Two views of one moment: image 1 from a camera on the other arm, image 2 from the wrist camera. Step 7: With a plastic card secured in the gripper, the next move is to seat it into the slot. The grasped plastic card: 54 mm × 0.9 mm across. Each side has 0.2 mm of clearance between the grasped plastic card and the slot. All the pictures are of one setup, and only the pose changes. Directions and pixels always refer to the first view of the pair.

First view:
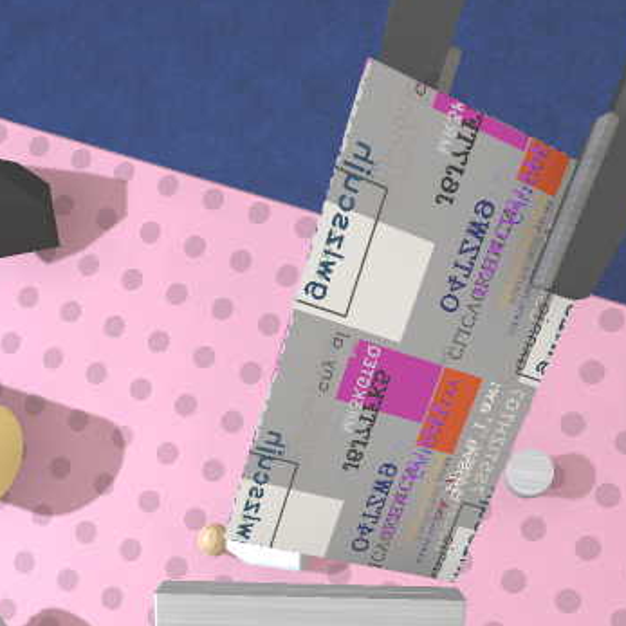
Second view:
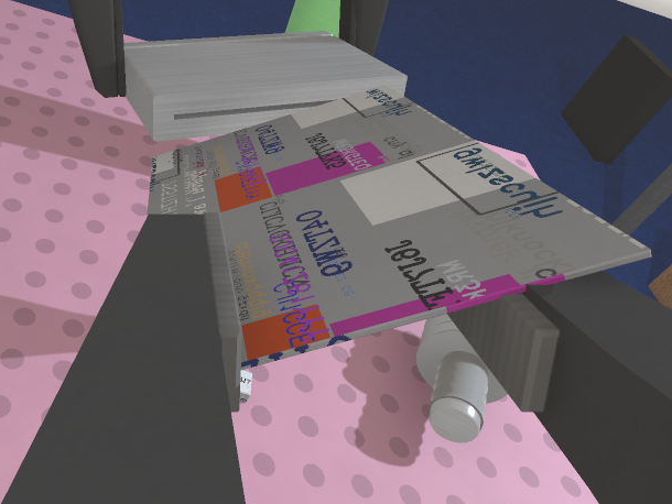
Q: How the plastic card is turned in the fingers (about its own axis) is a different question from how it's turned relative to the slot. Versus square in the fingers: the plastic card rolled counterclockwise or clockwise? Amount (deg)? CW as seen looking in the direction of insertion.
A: counterclockwise, 18°

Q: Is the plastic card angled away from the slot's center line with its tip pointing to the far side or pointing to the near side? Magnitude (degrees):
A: far side, 9°

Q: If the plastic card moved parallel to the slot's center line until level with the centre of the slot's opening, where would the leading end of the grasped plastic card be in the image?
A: [345, 590]

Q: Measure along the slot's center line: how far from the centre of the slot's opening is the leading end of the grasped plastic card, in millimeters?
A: 6.2 mm

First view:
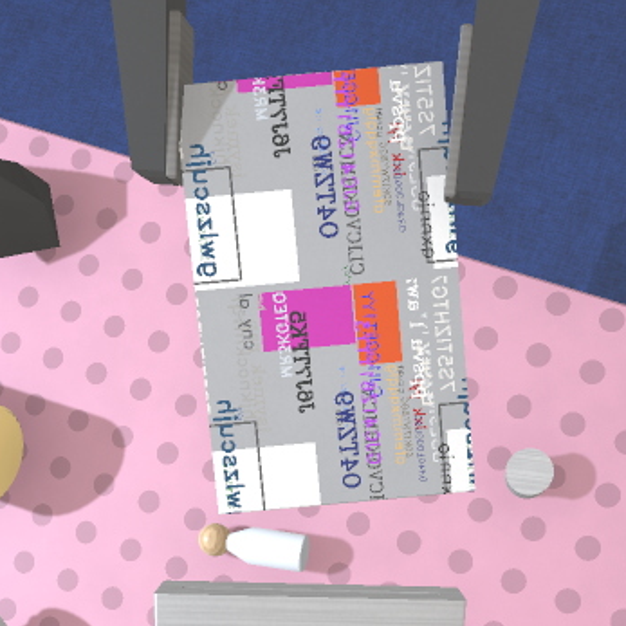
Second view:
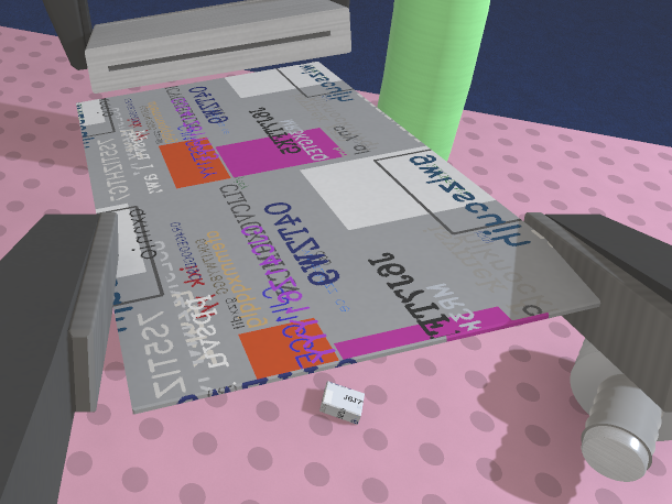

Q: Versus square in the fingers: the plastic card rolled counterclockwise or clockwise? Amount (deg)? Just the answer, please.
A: counterclockwise, 6°

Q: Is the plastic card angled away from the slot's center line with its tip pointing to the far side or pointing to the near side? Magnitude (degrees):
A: near side, 7°

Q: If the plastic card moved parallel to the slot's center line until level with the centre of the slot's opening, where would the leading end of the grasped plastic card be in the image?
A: [344, 587]

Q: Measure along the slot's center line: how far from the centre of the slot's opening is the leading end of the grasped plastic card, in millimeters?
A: 18.4 mm

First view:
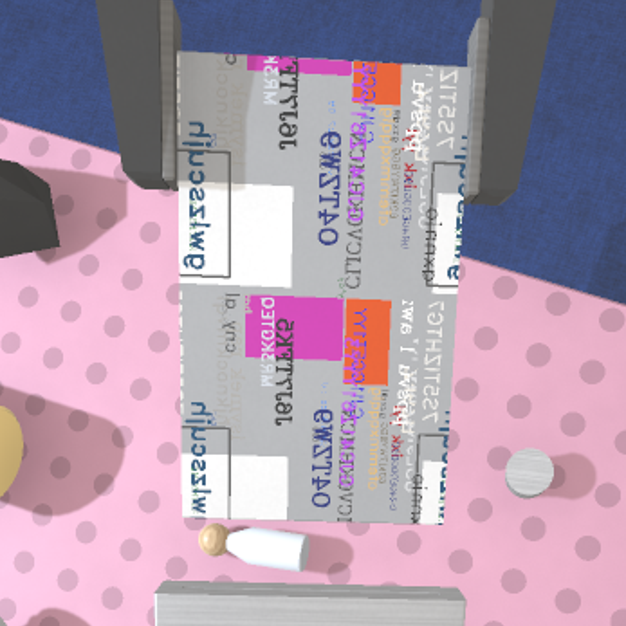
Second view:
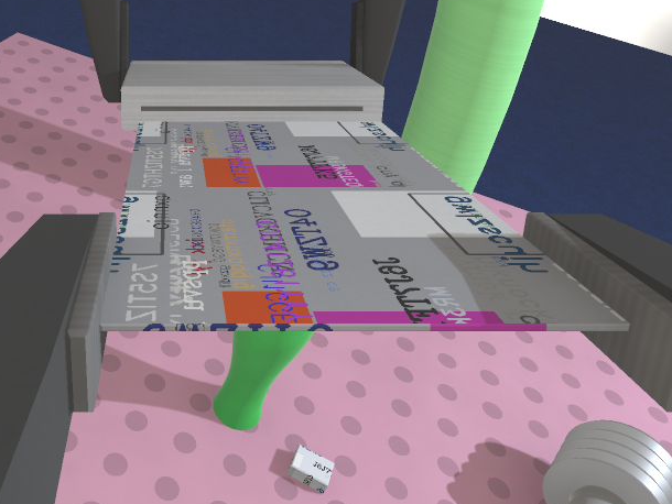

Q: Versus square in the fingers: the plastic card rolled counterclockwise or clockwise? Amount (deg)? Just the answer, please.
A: 0°

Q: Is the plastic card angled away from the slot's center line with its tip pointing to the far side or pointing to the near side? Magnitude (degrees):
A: 0°

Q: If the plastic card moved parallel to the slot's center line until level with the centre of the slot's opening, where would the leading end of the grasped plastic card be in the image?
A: [311, 590]

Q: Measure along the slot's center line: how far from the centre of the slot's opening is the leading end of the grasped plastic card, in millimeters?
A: 14.8 mm

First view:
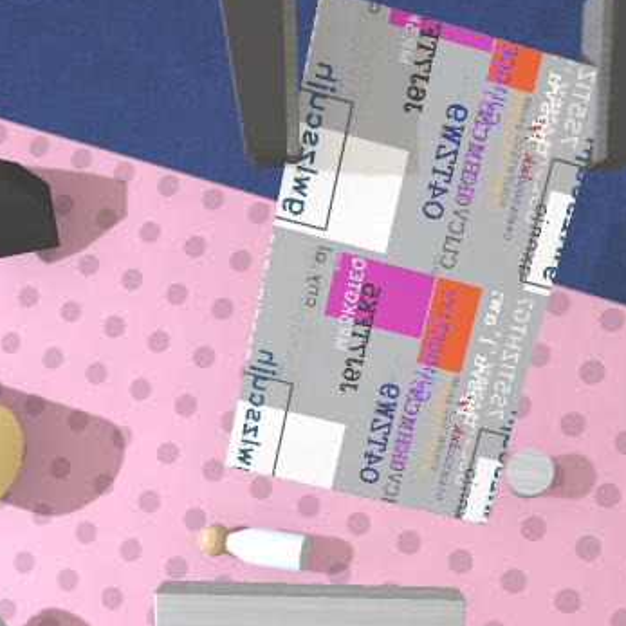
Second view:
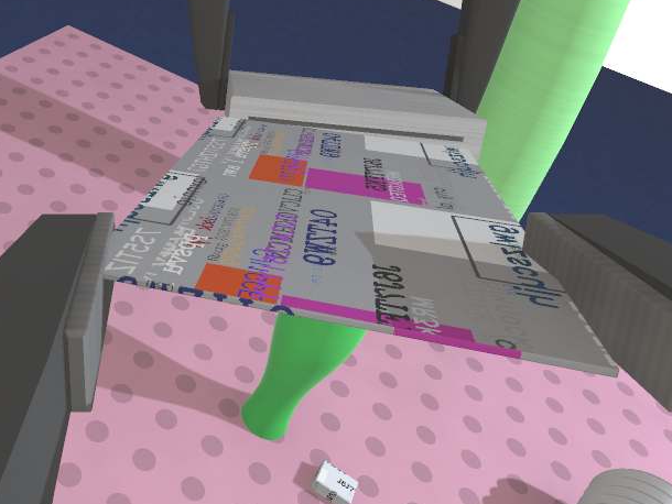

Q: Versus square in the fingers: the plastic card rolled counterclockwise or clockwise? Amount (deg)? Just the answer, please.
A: clockwise, 5°

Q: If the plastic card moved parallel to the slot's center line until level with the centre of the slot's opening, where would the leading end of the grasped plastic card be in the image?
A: [353, 595]

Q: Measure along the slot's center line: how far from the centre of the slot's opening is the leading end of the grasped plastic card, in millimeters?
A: 20.9 mm
